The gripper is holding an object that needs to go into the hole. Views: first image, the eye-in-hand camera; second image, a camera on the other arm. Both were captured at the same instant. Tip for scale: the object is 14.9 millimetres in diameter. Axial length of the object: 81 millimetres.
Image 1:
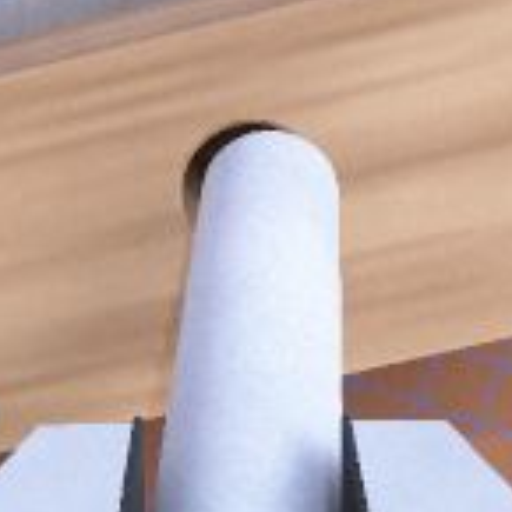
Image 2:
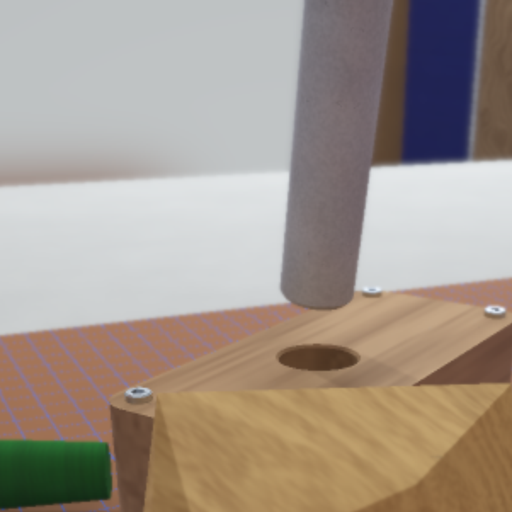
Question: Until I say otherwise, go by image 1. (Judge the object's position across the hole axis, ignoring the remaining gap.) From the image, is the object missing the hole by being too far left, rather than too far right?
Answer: No
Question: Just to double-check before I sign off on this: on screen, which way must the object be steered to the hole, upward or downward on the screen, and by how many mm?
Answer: Downward, 3 mm
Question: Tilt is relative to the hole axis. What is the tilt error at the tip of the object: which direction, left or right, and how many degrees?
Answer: Right, 3°
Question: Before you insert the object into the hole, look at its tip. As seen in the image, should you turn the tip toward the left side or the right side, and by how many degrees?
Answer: The left side, 3 degrees
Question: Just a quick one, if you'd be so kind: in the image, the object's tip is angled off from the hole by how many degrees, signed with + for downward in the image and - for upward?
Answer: -10°
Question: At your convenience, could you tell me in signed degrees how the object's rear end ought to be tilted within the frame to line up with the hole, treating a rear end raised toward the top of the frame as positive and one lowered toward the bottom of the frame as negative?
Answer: +10°
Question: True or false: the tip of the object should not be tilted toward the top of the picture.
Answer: True
